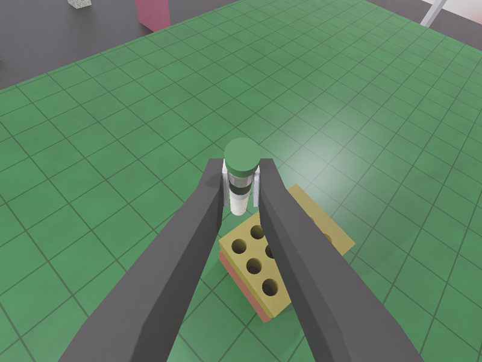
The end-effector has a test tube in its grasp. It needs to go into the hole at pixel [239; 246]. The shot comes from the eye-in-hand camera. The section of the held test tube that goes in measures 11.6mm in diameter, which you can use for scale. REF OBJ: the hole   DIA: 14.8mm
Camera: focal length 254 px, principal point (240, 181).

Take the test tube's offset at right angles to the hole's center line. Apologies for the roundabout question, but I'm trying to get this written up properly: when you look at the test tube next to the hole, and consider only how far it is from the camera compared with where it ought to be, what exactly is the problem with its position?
It's too far from the camera
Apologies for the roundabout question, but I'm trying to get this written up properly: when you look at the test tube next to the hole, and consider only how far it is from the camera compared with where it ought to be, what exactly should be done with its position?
Move it closer to the camera
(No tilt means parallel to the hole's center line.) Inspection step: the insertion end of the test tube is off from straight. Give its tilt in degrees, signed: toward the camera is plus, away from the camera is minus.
-11°
